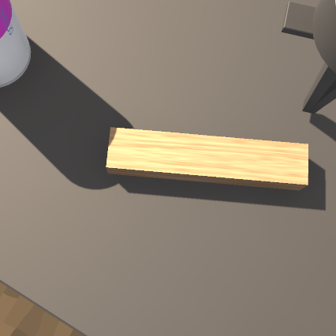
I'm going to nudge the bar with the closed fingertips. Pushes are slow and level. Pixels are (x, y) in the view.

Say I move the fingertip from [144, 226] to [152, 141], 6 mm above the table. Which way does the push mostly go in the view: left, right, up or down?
up

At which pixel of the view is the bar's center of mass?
[205, 159]

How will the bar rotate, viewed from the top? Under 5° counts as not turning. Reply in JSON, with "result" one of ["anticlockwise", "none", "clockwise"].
{"result": "clockwise"}
